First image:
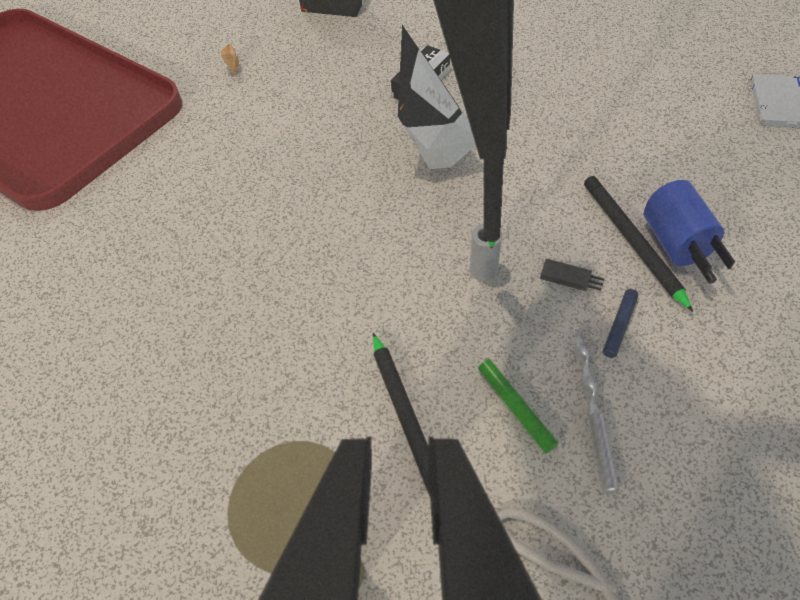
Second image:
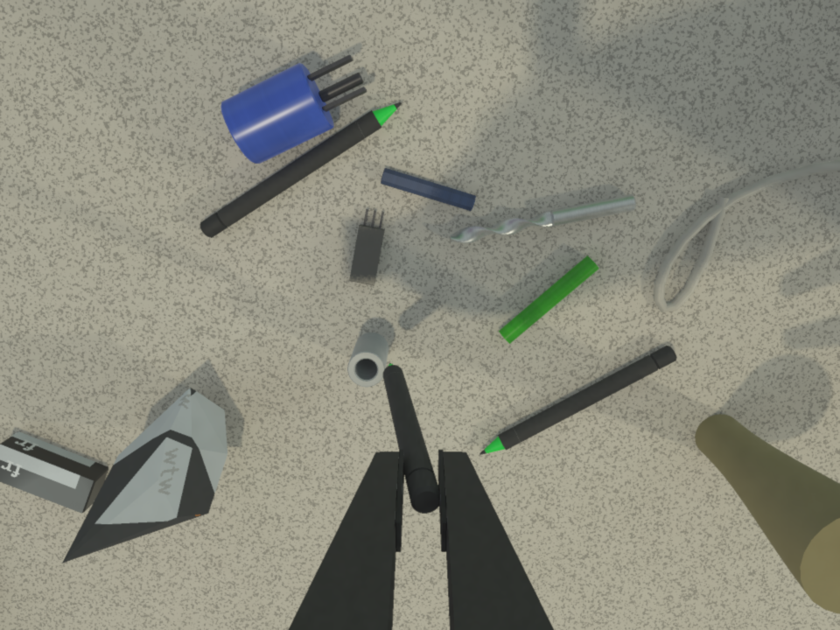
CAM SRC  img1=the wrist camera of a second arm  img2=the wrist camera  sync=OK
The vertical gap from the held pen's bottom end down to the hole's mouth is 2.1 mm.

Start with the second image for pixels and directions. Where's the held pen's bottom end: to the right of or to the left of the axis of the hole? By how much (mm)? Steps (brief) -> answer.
Leading end at [390, 363], hole at [366, 369]
Gap along the axis ≈ 2.1 mm
Pushed straight in, it lands at [390, 362]
Its miss has a component of 22.2 px to the right
Scale that way ≈ 2.37 px/mm
Offset = 22.2 / 2.37 = 9.4 mm
Final answer: right, 9.4 mm
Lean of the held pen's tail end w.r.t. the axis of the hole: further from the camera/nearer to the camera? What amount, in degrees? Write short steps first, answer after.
Leading end at [390, 363]
50 mm back along its center line: [403, 414]
If it were straight, that would be at [382, 410]
The difference has a component of 0.9 px further from the camera
At about 2.75 px/mm, that's 0.9 / 2.75 = 0.3 mm
Its tail end leans asin(0.3 / 50) = 0° that way
Final answer: 0°
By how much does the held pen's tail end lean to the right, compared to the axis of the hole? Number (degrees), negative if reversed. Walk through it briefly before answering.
Leading end at [390, 363]
50 mm back along its center line: [403, 414]
If it were straight, that would be at [382, 410]
The difference has a component of 21.3 px to the right
At about 2.94 px/mm, that's 21.3 / 2.94 = 7.2 mm
Its tail end leans asin(7.2 / 50) = 8° that way, so its leading end points to the left
Final answer: 8
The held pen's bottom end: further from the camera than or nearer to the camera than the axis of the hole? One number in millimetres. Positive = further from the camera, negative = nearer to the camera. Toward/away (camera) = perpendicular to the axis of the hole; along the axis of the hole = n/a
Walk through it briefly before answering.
The second image: leading end at [390, 363], hole at [366, 369]
The first image: leading end at [491, 247], hole at [487, 234]
Let g be the gap along the axis, d the offset away from the second image's camera, and s the offset to the right in the second image
s ≈ 9.4 mm
In the second image it looks -4.9 mm out along the axis: 0.33 g + 0.94 d - 0.05 s = -4.9
In the first image it looks -6.6 mm out along the axis: 0.64 g + 0.19 d - 0.74 s = -6.6
Solving: g = 2.2 mm, d = -5.5 mm
Final answer: -5.5
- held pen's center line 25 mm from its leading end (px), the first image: [492, 220]
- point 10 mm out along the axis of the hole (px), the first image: [488, 221]
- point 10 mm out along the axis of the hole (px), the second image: [364, 377]
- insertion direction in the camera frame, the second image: [0.00, -0.24, 0.97]
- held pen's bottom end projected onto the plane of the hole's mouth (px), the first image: [491, 250]
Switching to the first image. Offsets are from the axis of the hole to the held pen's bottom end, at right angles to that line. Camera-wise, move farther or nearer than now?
Farther
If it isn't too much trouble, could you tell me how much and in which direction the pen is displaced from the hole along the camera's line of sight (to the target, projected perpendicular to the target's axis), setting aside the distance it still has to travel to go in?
10.4 mm toward the camera
